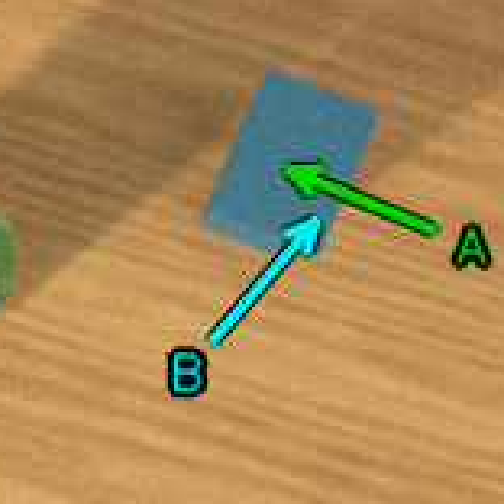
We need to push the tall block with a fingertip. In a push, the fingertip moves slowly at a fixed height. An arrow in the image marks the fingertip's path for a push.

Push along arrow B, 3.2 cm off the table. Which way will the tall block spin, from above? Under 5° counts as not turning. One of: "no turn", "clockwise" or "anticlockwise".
anticlockwise
